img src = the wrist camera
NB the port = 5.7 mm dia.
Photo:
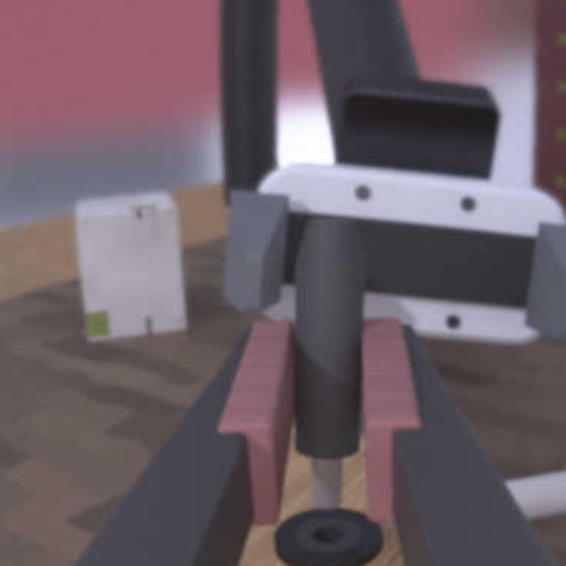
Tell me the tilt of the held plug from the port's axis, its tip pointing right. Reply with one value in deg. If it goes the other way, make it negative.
-3
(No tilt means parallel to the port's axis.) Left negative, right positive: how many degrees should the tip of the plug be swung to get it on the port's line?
3°
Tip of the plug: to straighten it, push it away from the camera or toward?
Away
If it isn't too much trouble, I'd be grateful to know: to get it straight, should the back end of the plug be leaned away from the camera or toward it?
Toward
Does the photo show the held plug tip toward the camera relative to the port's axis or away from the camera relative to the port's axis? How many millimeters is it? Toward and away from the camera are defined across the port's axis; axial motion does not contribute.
Away, 1.6 mm
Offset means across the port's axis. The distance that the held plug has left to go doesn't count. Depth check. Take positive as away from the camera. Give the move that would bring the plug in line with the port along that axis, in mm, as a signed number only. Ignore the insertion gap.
-1.6
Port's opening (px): (328, 534)
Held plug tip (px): (326, 506)
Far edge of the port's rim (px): (327, 526)
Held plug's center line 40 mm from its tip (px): (330, 279)
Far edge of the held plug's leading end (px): (326, 501)
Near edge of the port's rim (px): (328, 543)
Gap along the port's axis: 4.9 mm
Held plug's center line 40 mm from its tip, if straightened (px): (316, 283)
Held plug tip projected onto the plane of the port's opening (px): (327, 529)
